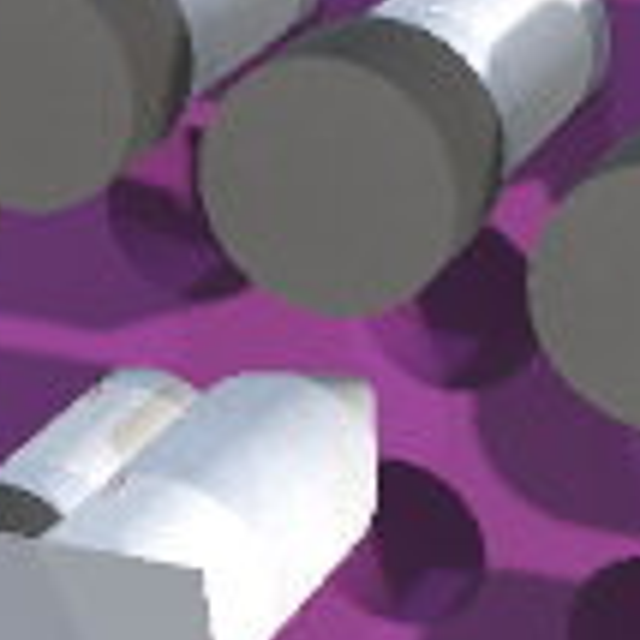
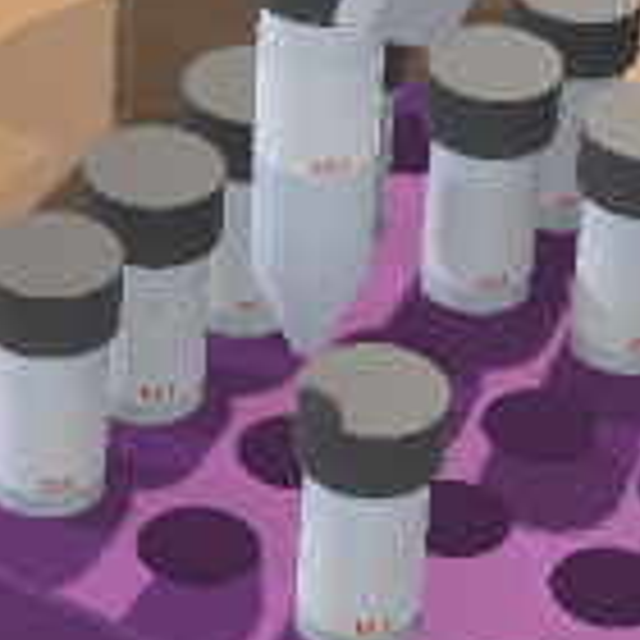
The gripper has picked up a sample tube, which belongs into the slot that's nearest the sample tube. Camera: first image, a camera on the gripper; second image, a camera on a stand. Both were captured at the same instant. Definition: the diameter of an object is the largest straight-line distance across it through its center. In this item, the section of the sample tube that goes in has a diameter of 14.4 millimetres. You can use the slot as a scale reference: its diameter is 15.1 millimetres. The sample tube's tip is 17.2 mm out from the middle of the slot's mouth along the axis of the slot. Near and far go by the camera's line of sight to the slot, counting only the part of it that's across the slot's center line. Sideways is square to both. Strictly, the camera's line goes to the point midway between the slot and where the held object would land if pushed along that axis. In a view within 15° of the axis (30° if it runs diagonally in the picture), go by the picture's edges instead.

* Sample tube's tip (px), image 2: [305, 346]
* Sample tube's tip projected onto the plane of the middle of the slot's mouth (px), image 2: [298, 457]
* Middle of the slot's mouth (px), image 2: [296, 451]
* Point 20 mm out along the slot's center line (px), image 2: [304, 321]
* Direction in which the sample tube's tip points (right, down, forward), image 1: [0.50, -0.37, 0.79]
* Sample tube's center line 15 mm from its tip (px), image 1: [264, 483]
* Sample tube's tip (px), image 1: [350, 397]
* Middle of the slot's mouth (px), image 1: [449, 302]
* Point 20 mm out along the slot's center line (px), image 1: [348, 406]
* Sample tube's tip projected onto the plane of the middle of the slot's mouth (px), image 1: [436, 308]
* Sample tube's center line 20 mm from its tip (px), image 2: [312, 211]
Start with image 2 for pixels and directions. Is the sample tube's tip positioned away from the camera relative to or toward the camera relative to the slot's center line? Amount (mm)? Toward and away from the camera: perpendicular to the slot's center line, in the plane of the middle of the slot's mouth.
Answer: 1.2 mm toward
